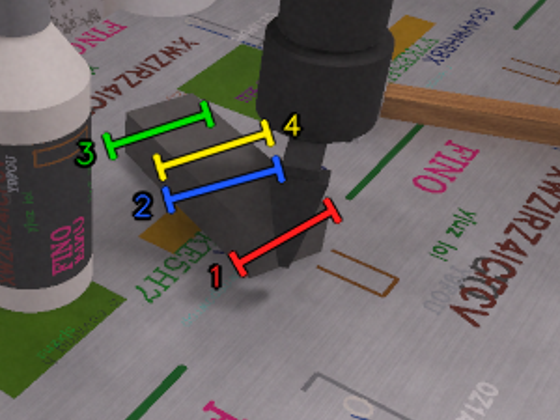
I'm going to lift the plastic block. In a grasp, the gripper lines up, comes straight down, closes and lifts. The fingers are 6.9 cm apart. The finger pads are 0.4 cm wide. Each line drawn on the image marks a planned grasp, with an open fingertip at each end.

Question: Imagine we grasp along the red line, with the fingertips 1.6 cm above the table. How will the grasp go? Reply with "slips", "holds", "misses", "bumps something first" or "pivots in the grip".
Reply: holds
